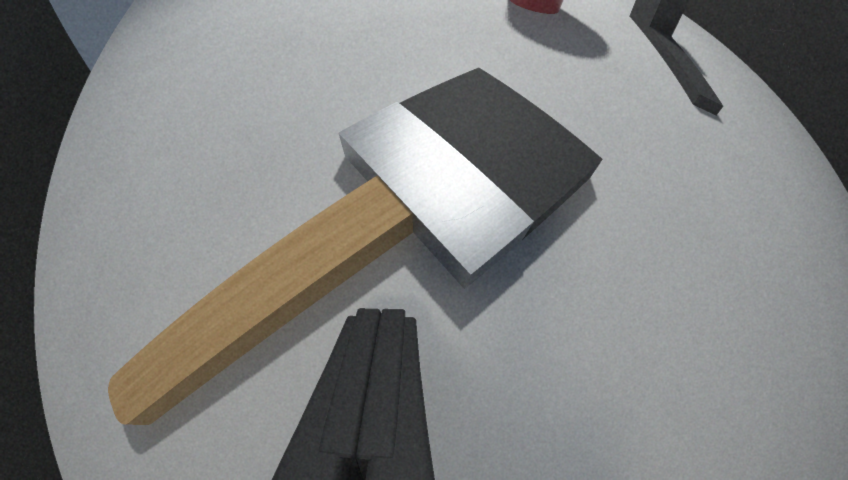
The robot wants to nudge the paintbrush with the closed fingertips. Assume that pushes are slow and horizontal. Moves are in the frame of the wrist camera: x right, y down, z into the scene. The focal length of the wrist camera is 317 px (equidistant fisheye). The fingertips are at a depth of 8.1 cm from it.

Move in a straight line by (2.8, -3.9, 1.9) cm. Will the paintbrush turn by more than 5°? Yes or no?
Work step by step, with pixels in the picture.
The push goes from (383, 333) to (476, 195).
In the picture, it goes mostly up.
The center of mass is at (398, 202).
The push's line passes right of the center of mass.
Pushing up, right of the center of mass, turns it counterclockwise.
Answer: Yes

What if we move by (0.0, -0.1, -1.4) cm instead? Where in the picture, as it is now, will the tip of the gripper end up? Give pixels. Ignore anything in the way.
(374, 345)

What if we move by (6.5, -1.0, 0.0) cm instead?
(610, 288)
